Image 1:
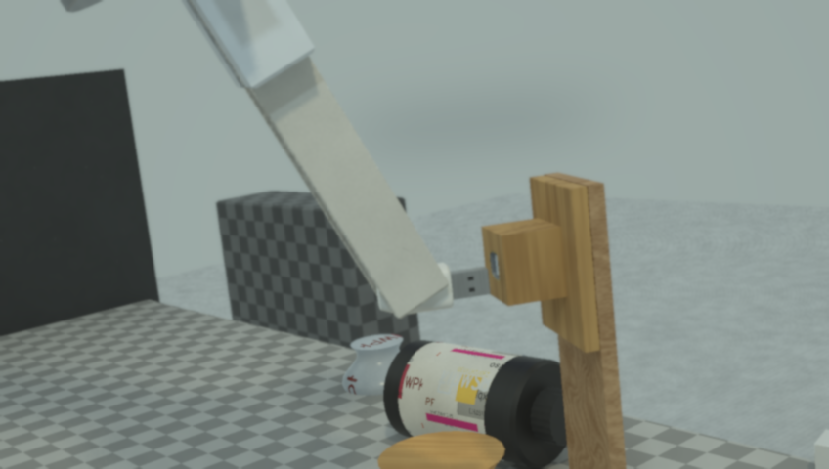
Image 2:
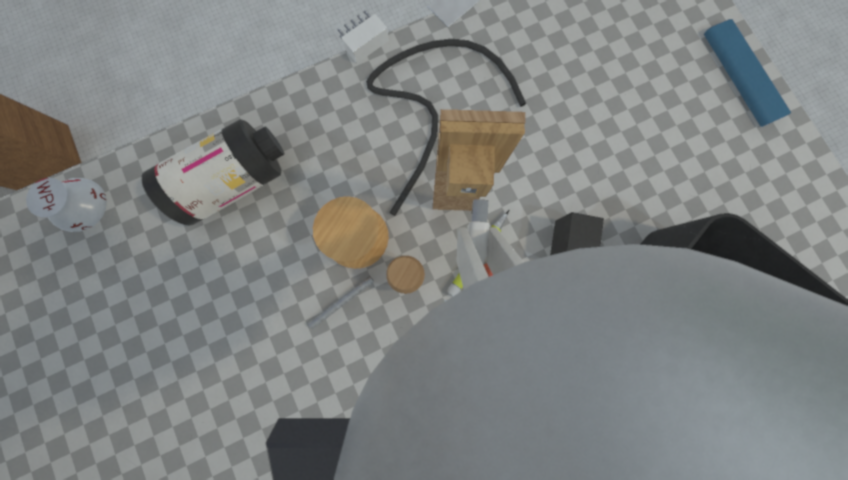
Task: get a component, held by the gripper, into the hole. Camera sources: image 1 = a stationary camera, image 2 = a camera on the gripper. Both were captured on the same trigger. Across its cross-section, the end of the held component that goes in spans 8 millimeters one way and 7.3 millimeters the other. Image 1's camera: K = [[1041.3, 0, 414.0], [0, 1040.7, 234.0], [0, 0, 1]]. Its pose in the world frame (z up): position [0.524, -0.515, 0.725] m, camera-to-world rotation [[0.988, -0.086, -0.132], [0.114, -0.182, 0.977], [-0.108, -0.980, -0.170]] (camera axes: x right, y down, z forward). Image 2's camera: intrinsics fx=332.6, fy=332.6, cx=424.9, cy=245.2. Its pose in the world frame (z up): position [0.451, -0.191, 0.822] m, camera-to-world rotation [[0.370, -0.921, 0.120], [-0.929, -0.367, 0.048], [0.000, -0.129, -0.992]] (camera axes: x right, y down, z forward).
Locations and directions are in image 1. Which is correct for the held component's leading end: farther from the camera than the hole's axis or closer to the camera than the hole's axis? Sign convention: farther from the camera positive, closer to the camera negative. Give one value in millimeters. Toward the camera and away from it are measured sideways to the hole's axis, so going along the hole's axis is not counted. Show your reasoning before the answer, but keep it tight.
Image 1: leading end at [486, 279], hole at [494, 265]
Image 2: leading end at [480, 201], hole at [468, 190]
Let g be the gap along the axis, d the offset away from image 1's camera, and s the offset downward in image 1
s ≈ 3.9 mm
In image 1 it looks 2.9 mm out along the axis: 0.96 g + 0.28 d = 2.9
In image 2 it looks 6.0 mm across the axis (right is positive): -1.0 d + 0.1 s = 6.0
Solving: g = 4.7 mm, d = -5.6 mm
Answer: -5.6
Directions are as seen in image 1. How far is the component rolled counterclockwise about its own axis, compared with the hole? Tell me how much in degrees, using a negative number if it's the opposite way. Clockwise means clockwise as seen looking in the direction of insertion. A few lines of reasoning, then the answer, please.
Across its leading end, its midline runs from [485, 266] to [488, 291]
Matched to the hole, that would run from [485, 266] to [488, 291]
So it's rolled about 0°
Answer: 0
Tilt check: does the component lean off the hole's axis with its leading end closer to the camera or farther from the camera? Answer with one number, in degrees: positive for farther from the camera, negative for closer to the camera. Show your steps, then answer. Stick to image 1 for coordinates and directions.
Leading end at [486, 279]
30 mm back along its center line: [391, 293]
If it were straight, that would be at [392, 294]
The difference has a component of 1.2 px farther from the camera
At about 0.59 px/mm, that's 1.2 / 0.59 = 2.0 mm
Its back end leans asin(2.0 / 30) = 4° that way, so its leading end points closer to the camera
Answer: -4
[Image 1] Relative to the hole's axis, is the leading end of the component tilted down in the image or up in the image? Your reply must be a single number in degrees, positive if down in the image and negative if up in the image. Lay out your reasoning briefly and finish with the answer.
Leading end at [486, 279]
30 mm back along its center line: [391, 293]
If it were straight, that would be at [392, 294]
The difference has a component of 1.1 px up in the image
At about 3.3 px/mm, that's 1.1 / 3.3 = 0.3 mm
Its back end leans asin(0.3 / 30) = 1° that way, so its leading end points down in the image
Answer: 1
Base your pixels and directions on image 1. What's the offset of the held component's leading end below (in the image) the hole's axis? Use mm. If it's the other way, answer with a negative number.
3.9
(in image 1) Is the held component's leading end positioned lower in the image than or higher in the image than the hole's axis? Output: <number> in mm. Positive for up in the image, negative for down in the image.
-3.9
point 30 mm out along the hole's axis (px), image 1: [401, 279]
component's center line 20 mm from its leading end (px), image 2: [477, 239]
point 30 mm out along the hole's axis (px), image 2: [467, 249]
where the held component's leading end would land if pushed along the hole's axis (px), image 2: [480, 192]
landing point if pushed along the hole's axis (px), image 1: [501, 276]
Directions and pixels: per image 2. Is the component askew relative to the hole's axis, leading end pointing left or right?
right
